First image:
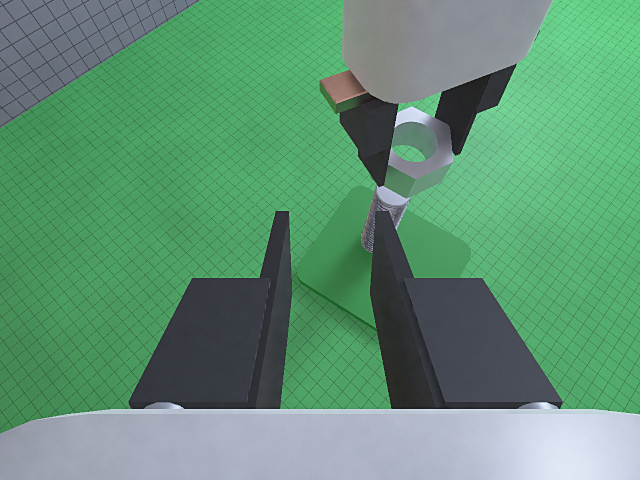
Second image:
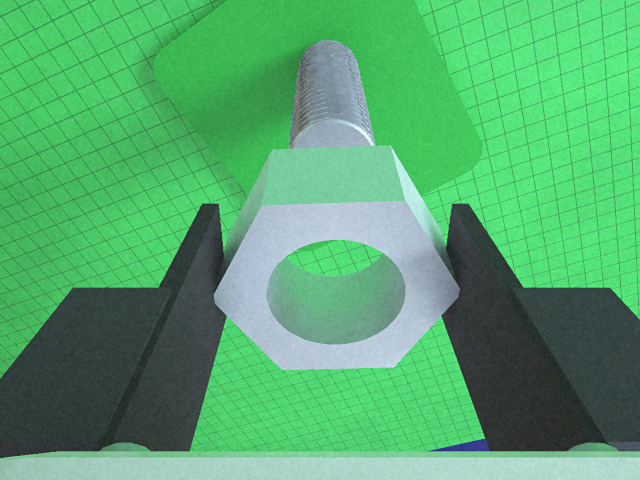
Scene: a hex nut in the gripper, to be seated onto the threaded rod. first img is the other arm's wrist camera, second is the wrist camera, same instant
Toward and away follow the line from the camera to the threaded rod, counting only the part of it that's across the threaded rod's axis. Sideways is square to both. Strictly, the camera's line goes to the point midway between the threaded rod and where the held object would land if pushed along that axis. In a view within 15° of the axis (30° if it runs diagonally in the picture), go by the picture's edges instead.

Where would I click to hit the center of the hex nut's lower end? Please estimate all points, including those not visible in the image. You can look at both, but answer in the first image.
(404, 163)
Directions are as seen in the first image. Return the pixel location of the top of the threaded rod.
(394, 189)
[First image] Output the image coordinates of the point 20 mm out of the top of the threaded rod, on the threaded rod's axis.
(400, 172)
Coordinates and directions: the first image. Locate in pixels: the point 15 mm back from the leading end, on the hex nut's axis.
(411, 147)
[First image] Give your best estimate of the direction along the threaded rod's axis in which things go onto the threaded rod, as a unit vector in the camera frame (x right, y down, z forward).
[-0.02, 0.38, 0.92]
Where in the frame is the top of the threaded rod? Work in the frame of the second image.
(332, 162)
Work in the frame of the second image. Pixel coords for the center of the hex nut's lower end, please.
(333, 231)
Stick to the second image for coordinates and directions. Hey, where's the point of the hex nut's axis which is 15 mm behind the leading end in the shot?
(335, 276)
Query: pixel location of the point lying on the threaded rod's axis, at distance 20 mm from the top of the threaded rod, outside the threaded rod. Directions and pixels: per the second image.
(334, 201)
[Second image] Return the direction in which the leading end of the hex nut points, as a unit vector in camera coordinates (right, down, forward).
[0.00, -0.58, 0.82]
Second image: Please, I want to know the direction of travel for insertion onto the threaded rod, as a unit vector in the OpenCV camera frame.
[0.00, -0.57, 0.82]
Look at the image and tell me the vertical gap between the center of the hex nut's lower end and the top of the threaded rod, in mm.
30.7
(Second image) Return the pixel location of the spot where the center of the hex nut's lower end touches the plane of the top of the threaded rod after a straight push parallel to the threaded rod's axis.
(330, 165)
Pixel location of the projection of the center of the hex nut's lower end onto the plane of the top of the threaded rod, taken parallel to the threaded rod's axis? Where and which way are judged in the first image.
(394, 191)
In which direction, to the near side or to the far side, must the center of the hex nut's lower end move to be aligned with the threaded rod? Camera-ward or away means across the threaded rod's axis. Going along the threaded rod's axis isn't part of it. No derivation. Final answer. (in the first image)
Far side
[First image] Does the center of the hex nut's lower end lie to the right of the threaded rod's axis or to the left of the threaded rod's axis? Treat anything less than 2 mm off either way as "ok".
ok
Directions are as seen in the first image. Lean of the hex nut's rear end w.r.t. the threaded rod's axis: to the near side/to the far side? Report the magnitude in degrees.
0 degrees
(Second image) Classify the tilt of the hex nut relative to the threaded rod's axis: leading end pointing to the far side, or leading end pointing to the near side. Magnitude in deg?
1 degree to the near side
